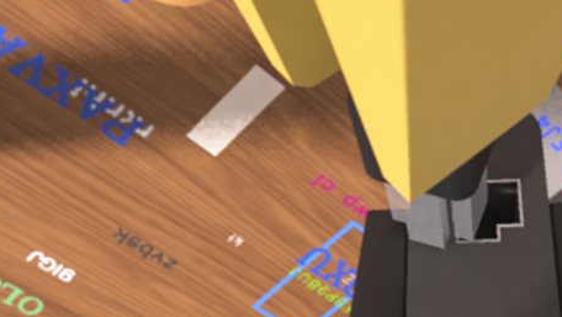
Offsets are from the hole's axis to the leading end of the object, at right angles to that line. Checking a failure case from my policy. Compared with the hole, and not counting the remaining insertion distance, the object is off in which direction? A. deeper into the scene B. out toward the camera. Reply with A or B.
B
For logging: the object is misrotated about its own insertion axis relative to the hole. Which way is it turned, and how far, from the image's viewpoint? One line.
clockwise 19 degrees
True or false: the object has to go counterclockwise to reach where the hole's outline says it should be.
True.
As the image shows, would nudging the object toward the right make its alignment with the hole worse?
No
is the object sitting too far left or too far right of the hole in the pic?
too far left
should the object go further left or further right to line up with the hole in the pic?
further right
